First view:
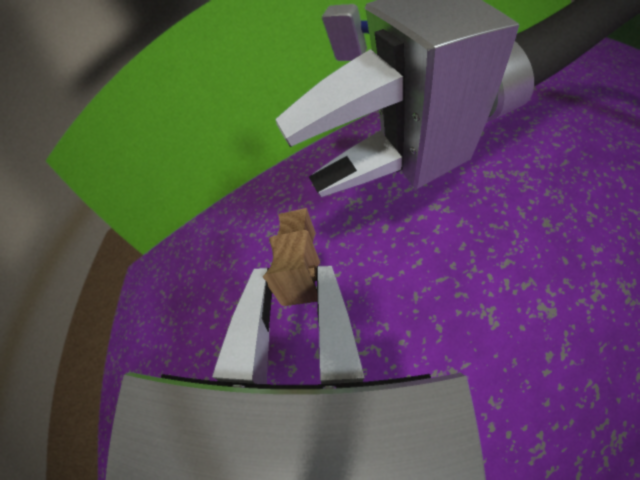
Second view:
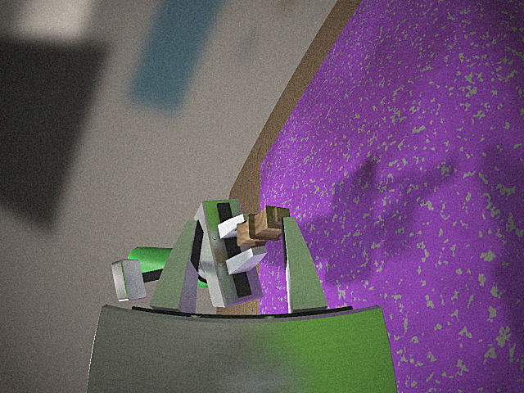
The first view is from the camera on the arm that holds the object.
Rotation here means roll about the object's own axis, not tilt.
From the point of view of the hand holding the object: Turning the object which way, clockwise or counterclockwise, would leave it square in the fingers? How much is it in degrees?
12° clockwise
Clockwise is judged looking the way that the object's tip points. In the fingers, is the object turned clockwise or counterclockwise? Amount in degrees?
12° counterclockwise
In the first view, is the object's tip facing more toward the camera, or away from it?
Away
